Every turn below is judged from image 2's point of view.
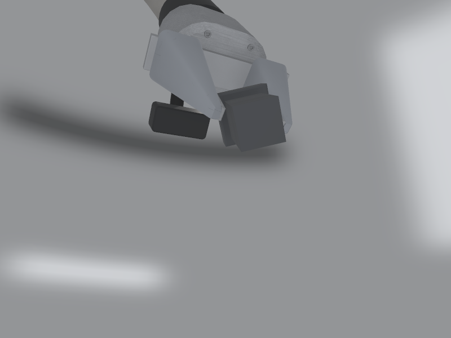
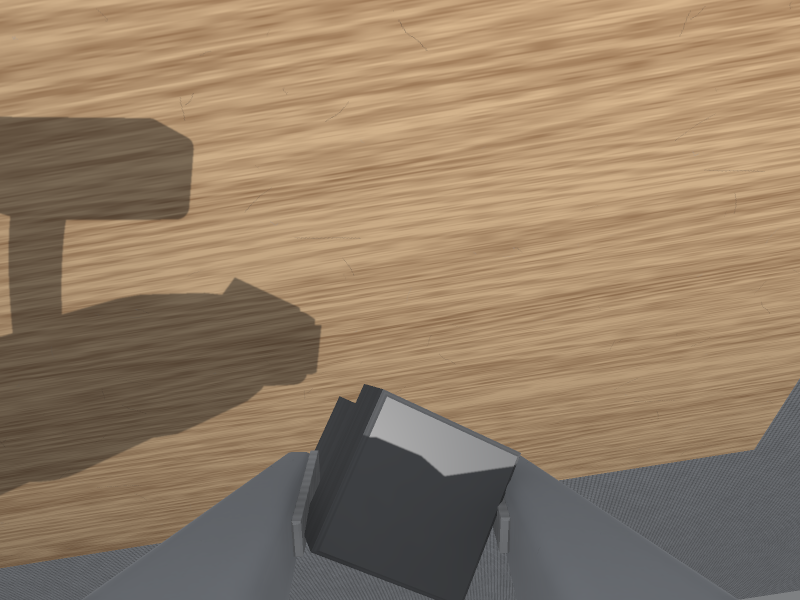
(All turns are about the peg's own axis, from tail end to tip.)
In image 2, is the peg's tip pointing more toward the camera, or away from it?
Away
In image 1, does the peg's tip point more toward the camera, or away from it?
Toward
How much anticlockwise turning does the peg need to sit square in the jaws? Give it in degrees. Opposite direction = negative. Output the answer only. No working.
26
